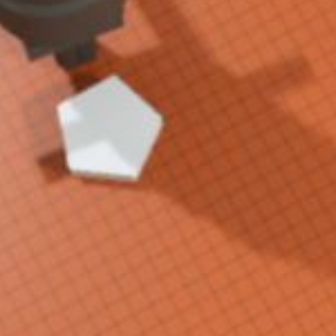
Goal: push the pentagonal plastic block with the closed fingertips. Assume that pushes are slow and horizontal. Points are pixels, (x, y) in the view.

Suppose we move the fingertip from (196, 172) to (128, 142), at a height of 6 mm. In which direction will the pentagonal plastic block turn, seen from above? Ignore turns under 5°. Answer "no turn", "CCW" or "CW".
no turn
